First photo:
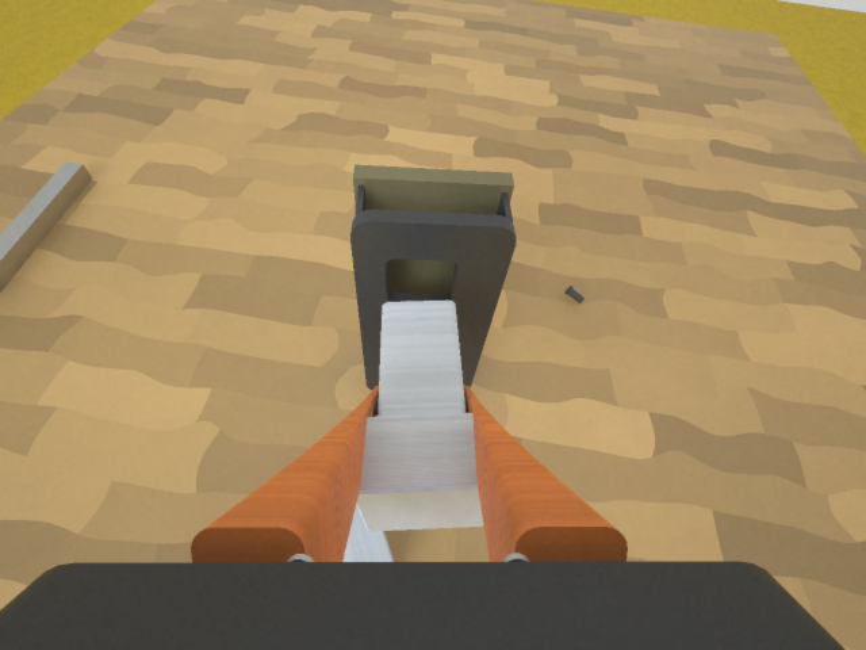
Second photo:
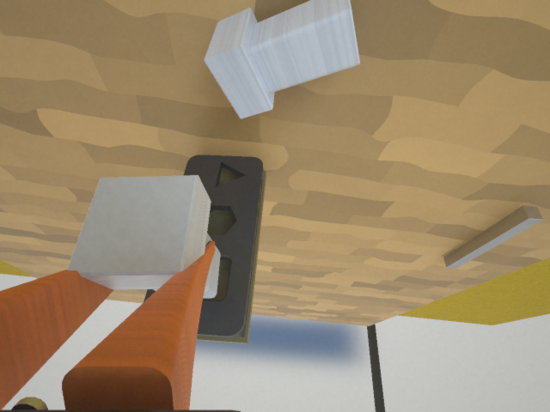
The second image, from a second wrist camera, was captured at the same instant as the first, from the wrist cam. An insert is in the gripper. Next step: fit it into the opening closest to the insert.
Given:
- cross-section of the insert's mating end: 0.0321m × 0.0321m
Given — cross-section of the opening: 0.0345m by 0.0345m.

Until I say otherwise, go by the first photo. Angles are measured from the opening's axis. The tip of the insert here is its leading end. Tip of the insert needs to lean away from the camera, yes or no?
No
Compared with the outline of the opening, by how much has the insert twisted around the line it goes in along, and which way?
Anticlockwise, 4°.
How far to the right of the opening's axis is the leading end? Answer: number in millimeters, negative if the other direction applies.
-0.6
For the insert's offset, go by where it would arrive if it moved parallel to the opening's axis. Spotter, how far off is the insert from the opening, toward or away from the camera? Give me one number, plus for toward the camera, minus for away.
+8.4 mm
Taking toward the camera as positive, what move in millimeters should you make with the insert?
-8.4 mm
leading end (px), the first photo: [419, 322]
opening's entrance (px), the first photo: [420, 284]
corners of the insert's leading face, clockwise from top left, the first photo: [384, 302], [453, 300], [450, 341], [389, 343]
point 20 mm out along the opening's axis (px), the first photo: [420, 315]
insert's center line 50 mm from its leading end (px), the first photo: [422, 422]
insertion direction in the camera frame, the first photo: [-0.02, -0.82, 0.57]
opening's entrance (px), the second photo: [206, 276]
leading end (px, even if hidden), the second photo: [195, 273]
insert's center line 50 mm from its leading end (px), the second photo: [167, 248]
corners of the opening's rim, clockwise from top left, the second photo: [189, 254], [231, 256], [224, 300], [179, 297]
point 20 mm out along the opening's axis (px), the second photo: [200, 267]
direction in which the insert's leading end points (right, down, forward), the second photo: [0.04, 0.48, 0.88]
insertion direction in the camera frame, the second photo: [0.02, 0.54, 0.84]
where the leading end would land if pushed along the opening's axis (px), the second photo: [205, 287]
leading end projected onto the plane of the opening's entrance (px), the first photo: [419, 273]
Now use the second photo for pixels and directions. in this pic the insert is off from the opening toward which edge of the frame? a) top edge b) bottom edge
b
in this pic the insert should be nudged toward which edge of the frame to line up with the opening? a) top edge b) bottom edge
a
